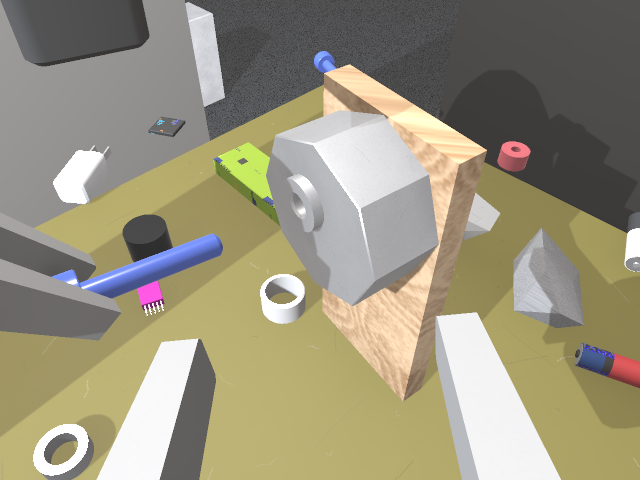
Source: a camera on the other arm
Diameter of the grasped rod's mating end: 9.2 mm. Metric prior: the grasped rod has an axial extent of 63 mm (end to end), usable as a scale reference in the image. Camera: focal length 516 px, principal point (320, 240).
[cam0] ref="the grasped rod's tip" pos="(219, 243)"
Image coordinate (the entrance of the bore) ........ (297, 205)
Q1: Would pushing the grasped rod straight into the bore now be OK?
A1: Not yet. Tilt the grasped rod's tail end 4 degrees toward the bottom of the picture, pivoting on its leading end. Move the grasped rod 0.5 mm toward the top of the picture and 11.4 mm to the near side. Then slide it straight in.

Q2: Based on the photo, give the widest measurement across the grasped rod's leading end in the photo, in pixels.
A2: 15

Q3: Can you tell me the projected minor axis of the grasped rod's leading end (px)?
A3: 4

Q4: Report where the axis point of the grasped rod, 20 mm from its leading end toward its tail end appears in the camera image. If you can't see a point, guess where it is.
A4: (170, 262)

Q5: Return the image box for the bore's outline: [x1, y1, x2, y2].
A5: [290, 194, 304, 216]

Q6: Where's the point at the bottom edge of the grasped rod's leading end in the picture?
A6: (222, 250)

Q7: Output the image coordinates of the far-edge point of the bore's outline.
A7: (293, 207)

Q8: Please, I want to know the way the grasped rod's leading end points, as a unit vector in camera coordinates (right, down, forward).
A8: [0.83, -0.35, 0.43]

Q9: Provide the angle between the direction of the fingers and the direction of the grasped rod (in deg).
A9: 50

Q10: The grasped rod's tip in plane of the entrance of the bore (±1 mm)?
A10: no

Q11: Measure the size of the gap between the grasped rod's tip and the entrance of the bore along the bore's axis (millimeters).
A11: 31.8

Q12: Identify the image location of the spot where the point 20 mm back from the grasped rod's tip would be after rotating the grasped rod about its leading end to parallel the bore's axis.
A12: (171, 265)

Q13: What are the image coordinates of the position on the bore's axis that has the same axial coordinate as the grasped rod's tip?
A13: (225, 238)

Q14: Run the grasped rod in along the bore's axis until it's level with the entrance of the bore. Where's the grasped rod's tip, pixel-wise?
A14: (288, 211)
